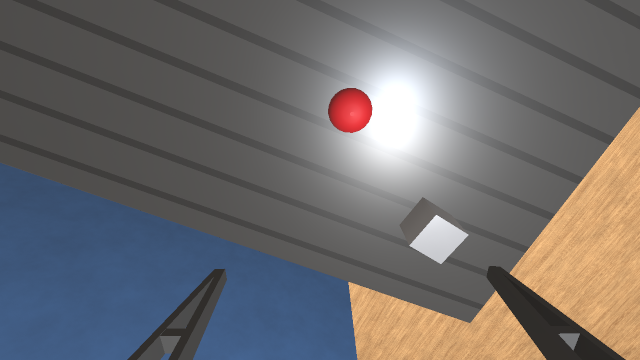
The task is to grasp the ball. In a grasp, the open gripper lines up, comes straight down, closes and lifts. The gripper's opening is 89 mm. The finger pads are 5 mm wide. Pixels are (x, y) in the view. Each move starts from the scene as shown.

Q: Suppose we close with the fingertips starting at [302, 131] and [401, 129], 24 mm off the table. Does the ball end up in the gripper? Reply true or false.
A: false

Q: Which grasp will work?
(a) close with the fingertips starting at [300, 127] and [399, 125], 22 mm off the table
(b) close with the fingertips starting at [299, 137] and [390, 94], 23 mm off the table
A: (b)

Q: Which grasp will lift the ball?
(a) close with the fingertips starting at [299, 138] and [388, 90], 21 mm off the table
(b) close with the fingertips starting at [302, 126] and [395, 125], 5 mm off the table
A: (a)
